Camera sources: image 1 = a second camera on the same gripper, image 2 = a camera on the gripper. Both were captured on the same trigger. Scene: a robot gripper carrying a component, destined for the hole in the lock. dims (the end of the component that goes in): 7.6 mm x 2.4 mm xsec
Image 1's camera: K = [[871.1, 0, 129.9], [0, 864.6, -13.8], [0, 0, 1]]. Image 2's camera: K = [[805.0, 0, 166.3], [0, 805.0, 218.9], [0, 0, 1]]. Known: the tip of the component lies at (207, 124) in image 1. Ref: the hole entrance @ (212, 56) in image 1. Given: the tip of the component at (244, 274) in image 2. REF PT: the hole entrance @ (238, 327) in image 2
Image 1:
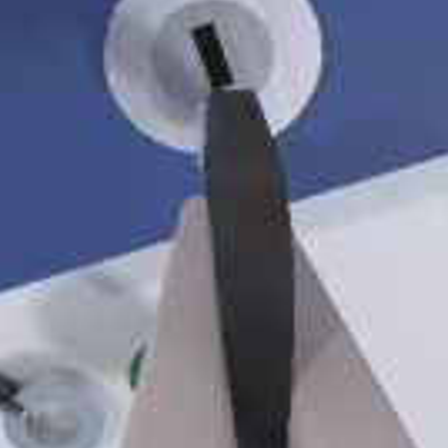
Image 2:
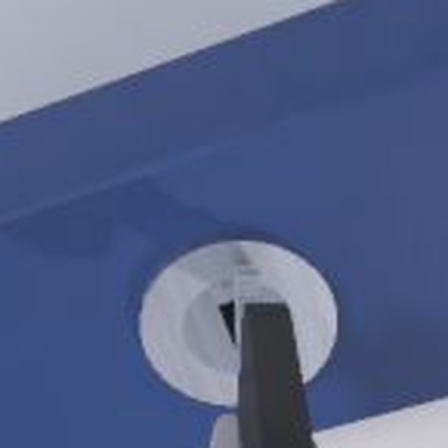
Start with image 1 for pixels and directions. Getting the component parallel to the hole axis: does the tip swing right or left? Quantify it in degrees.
right, 1°

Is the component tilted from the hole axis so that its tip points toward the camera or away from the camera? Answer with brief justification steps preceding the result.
Tip at (207, 124)
30 mm back along its center line: (235, 270)
If it were straight, that would be at (232, 291)
The difference has a component of 19.8 px toward the camera
At about 10.88 px/mm, that's 19.8 / 10.88 = 1.8 mm
Its back end leans asin(1.8 / 30) = 3° that way, so its tip points away from the camera
=> away

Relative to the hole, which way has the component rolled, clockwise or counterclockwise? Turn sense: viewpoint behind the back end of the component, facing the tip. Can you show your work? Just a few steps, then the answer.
Across its tip, its midline runs from (196, 124) to (218, 124)
Matched to the hole, that would run from (196, 128) to (217, 121)
So it's rolled about 20° clockwise
=> clockwise

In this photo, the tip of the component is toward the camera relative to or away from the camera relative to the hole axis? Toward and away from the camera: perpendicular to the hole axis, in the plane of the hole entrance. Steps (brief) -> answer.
Image 1: tip at (207, 124), hole at (212, 56)
Image 2: tip at (244, 274), hole at (238, 327)
Let g be the gap along the axis, d the offset away from image 1's camera, and s the offset to the right in image 1
s ≈ -1.9 mm
In image 1 it looks 7.4 mm out along the axis: 0.37 g + 0.93 d + 0.02 s = 7.4
In image 2 it looks -6.1 mm out along the axis: 0.56 g - 0.83 d + 0.06 s = -6.1
Solving: g = 0.7 mm, d = 7.7 mm
=> away

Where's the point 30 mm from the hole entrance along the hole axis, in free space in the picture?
(241, 198)

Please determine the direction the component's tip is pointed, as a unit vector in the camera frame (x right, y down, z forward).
[0.01, -0.23, 0.97]

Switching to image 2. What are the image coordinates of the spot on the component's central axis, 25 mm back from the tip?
(260, 429)

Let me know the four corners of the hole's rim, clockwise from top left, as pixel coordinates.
(217, 305), (238, 298), (258, 350), (237, 356)

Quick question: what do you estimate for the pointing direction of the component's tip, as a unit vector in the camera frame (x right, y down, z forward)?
[0.03, -0.50, 0.87]

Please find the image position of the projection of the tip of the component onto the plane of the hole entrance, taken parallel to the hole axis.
(244, 271)

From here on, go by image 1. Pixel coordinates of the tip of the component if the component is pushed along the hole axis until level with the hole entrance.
(206, 121)
